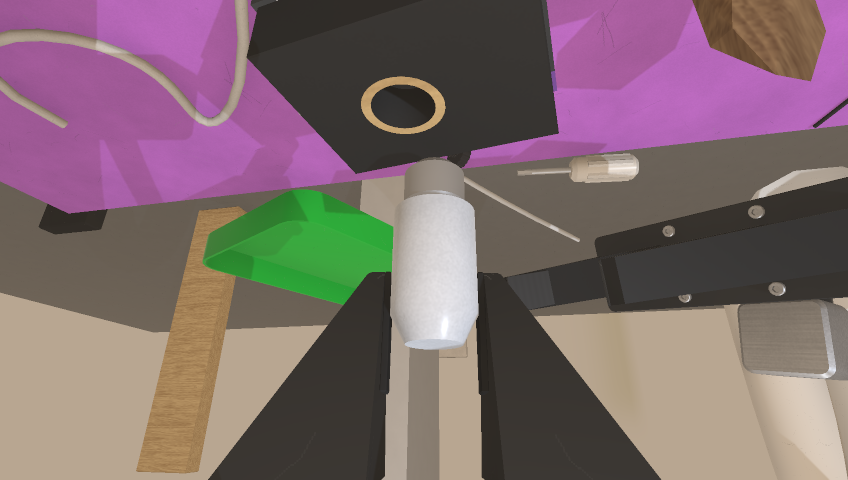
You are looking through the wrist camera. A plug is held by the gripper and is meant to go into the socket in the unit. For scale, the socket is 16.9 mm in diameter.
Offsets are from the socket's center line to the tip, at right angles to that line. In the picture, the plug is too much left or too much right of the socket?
Too much right
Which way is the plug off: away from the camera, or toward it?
away
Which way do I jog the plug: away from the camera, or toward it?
toward
